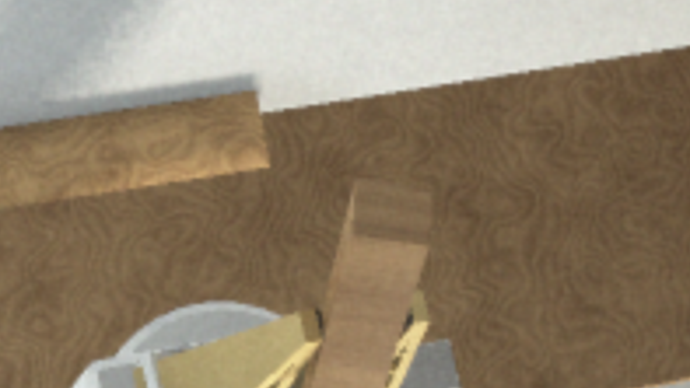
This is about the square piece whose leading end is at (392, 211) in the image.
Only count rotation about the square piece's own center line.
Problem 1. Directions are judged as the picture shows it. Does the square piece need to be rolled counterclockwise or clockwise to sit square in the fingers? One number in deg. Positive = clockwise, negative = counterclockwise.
-23
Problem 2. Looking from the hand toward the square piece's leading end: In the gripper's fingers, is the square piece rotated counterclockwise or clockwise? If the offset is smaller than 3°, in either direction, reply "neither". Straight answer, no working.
Counterclockwise
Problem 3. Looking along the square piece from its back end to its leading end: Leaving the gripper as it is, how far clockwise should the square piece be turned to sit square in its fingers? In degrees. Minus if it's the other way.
23
